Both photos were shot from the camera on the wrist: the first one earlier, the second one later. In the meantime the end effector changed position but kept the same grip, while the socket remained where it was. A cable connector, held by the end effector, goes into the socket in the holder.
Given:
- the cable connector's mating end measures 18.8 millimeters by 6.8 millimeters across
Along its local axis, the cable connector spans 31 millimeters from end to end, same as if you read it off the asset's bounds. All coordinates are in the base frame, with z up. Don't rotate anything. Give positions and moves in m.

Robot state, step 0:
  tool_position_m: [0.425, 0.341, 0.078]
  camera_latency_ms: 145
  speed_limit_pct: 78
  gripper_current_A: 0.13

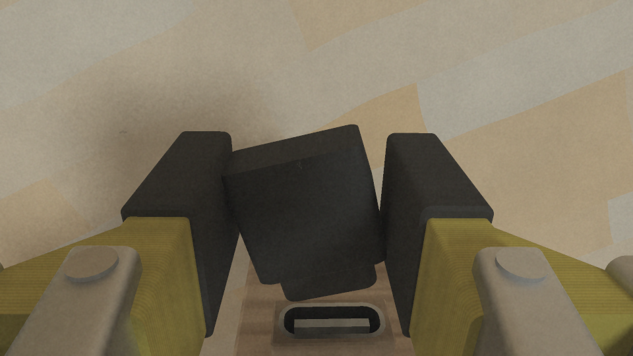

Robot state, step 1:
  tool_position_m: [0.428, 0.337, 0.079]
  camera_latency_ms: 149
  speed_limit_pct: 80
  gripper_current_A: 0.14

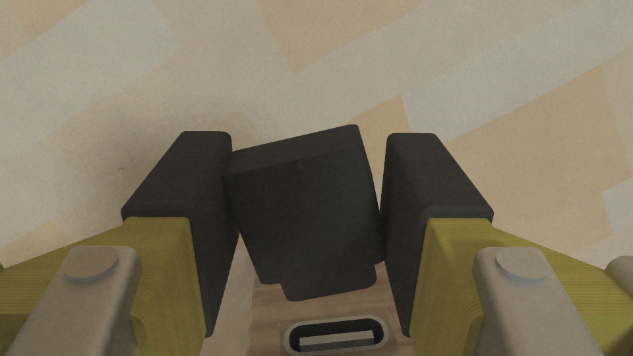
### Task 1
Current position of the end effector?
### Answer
[0.428, 0.337, 0.079]
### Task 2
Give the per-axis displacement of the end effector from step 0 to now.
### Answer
[0.003, -0.004, 0.001]
